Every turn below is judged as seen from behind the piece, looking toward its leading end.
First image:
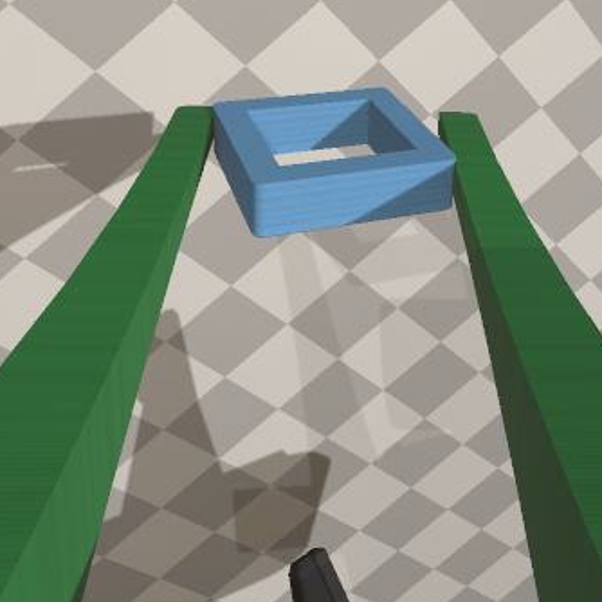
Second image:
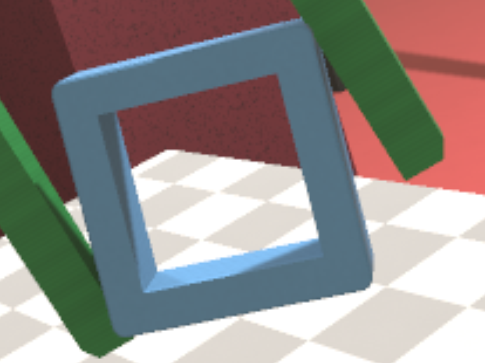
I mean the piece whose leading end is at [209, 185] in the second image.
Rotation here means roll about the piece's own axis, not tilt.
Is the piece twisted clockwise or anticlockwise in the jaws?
Anticlockwise
